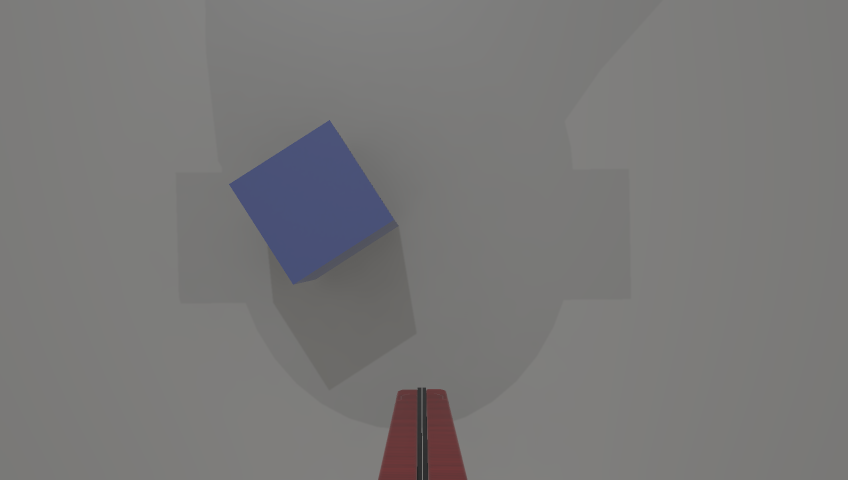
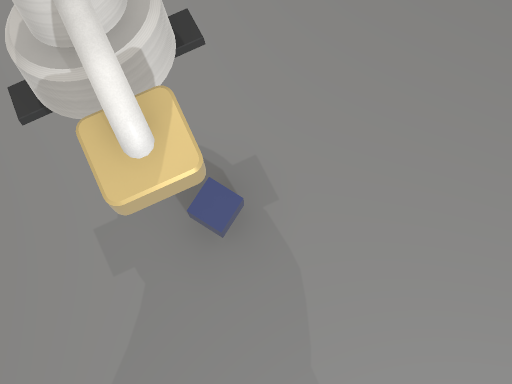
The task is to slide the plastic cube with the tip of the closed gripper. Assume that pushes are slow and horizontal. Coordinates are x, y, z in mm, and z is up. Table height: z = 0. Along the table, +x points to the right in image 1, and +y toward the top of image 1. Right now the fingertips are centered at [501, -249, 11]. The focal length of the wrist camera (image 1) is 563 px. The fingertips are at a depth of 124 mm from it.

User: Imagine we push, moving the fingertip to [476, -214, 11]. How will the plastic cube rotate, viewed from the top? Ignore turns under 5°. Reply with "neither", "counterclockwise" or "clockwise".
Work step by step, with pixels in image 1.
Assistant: The push goes from [421, 397] to [307, 237].
In image 1, it goes mostly up.
The center of mass is at [321, 207].
The push's line passes left of the center of mass.
Pushing up, left of the center of mass, turns it clockwise.
Answer: clockwise
